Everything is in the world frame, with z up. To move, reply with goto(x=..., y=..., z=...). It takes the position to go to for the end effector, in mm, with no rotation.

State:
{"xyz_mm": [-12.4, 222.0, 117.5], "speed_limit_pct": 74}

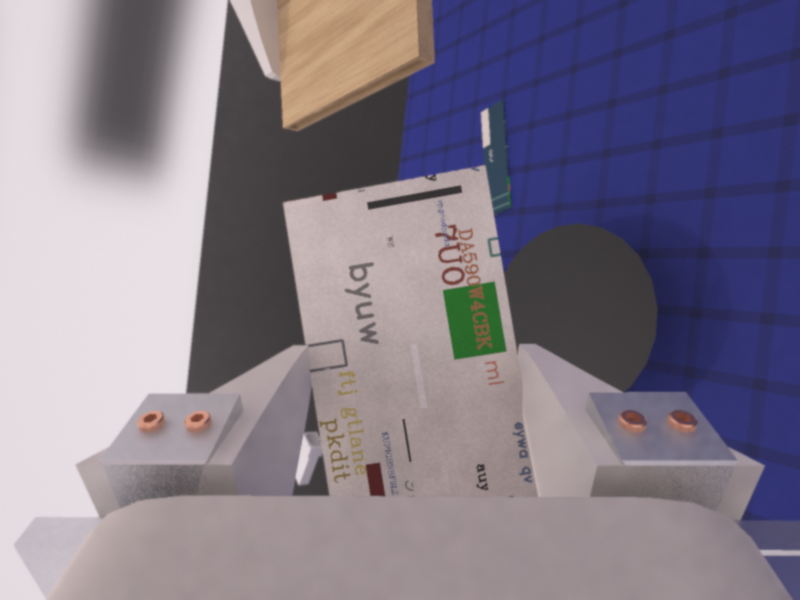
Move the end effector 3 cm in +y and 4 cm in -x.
goto(x=-52.4, y=252.0, z=117.5)

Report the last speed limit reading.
74%
